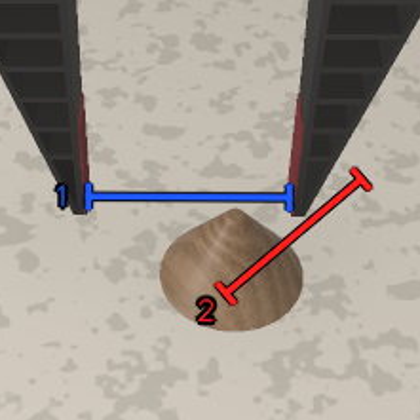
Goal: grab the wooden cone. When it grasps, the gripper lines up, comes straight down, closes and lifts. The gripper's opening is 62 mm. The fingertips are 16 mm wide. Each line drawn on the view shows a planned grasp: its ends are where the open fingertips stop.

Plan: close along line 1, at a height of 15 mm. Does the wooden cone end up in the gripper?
No
